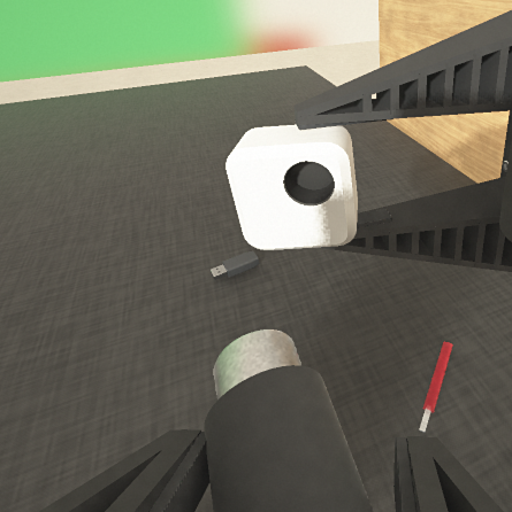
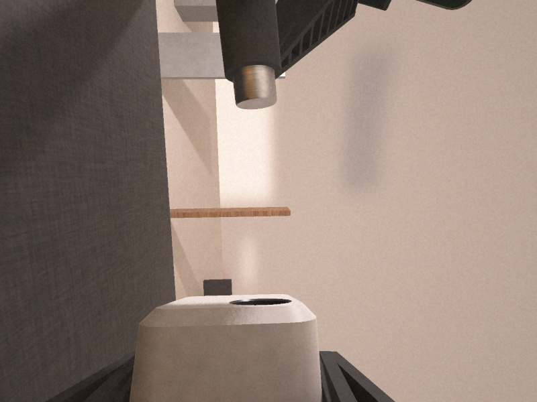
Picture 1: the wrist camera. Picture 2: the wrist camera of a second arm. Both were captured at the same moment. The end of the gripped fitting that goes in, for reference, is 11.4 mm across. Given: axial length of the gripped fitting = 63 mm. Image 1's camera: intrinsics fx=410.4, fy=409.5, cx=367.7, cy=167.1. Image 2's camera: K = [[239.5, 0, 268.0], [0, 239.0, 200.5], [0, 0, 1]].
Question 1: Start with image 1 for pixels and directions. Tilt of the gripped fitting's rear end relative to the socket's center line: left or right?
right

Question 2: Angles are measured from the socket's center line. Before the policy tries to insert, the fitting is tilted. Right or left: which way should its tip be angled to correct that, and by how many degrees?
Right, 25.3 degrees

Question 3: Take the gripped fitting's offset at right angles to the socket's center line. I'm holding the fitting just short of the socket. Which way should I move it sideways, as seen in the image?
Right.

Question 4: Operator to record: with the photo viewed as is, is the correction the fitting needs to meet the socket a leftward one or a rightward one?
Rightward

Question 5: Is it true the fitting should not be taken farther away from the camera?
Yes

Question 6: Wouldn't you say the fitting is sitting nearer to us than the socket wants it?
No
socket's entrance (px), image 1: (309, 184)
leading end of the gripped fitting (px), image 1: (254, 357)
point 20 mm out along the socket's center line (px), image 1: (296, 230)
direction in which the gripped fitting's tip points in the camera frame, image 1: [-0.42, -0.48, 0.77]
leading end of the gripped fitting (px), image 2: (256, 104)
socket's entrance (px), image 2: (260, 301)
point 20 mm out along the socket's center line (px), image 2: (259, 208)
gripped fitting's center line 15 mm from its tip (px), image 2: (250, 45)
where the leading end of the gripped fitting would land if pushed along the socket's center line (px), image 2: (257, 300)
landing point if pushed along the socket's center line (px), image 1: (304, 186)

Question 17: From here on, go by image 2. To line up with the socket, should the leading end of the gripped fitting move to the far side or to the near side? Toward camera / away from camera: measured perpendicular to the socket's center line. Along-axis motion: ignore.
near side

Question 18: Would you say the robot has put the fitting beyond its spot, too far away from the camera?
Yes
